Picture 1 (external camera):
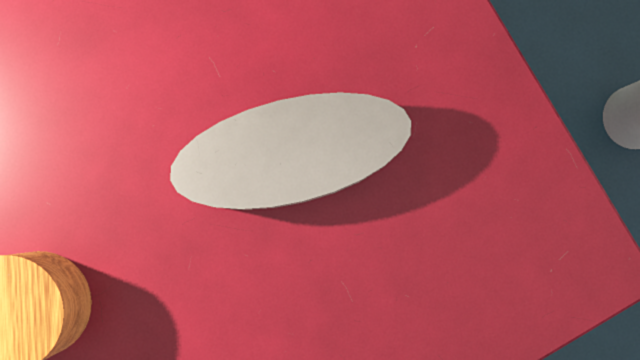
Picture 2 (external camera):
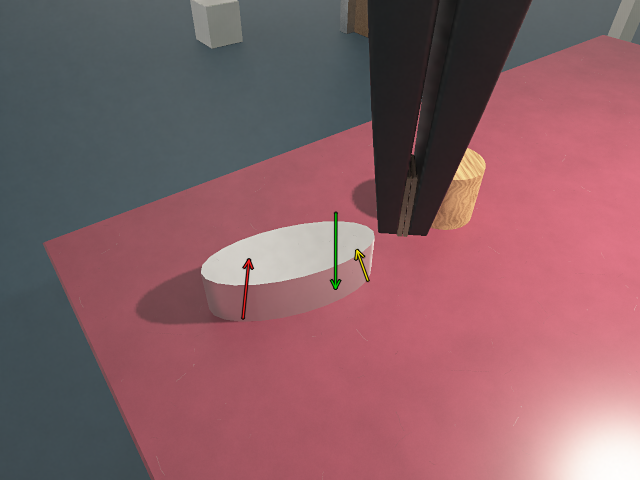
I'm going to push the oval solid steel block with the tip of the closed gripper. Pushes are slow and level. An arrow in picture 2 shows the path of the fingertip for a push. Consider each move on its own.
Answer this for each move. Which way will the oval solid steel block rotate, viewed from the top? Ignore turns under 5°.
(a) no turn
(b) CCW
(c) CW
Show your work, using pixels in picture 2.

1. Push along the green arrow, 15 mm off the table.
Center of mass: (292, 269)
Path: (335, 213) to (335, 288)
Looking along the push, its line passes 38 mm left of the center of mass.
Pushing on the left turns it clockwise.
Answer: c

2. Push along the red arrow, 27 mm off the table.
Center of mass: (292, 269)
Path: (243, 318) to (249, 260)
Looking along the push, its line passes 37 mm left of the center of mass.
Pushing on the left turns it clockwise.
Answer: c
